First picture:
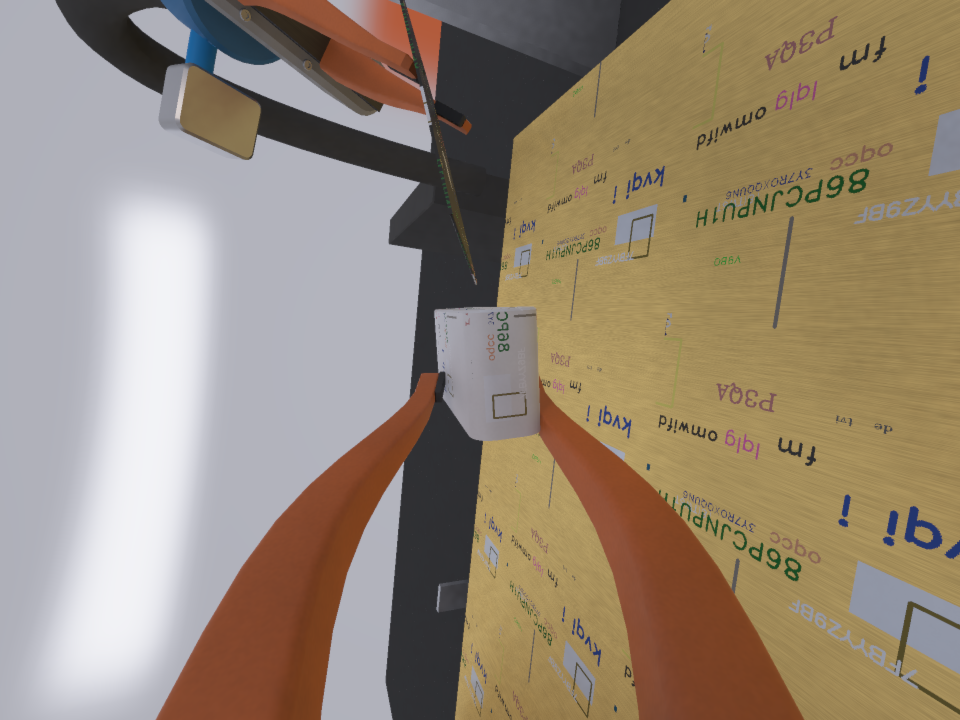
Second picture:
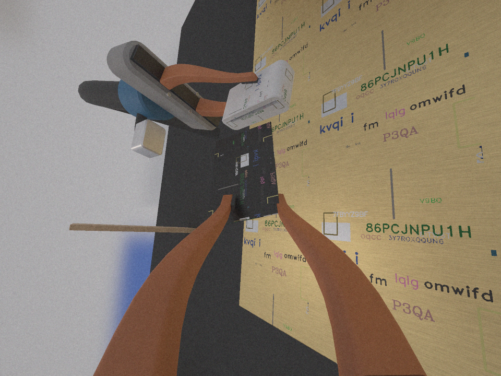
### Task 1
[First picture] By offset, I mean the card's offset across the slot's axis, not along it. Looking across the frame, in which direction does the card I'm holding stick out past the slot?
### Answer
To the right.

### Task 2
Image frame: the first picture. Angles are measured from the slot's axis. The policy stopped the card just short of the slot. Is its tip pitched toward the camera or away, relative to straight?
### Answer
Its tip is pitched toward the camera.

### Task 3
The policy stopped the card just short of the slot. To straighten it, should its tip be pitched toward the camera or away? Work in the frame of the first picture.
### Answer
Its tip should be pitched away from the camera.

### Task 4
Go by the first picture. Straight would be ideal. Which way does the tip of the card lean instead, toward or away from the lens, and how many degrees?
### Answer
Toward the lens, 18.9°

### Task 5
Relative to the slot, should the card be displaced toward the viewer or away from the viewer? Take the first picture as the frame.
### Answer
Away from the viewer

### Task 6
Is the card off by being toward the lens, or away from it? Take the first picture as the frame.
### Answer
Toward the lens, 8 mm.

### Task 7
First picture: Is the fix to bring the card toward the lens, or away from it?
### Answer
Away from the lens, 8 mm.

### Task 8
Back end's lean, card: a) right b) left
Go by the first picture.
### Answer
b

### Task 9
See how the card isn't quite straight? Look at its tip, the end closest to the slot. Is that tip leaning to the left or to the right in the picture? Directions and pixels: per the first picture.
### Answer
Right

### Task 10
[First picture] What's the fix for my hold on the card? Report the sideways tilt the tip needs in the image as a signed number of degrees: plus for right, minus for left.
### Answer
-9.3°
